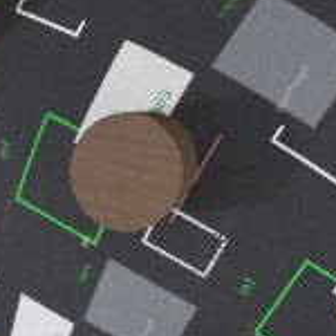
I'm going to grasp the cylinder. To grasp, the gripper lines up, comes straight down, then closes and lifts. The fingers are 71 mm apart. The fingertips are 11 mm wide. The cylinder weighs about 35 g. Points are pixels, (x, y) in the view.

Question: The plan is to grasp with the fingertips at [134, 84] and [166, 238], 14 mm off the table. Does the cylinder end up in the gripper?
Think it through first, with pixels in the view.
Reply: Way in: clear.
The fingers overlap it by 14 mm from their tips.
Width at the pads: 49 mm
Once gripped, the pads press on it about 5° from head-on.
Weight: about 35 g
Center of mass: [135, 167], 7 mm horizontally from the middle of where it's gripped
The pads can hold that.
Answer: Yes
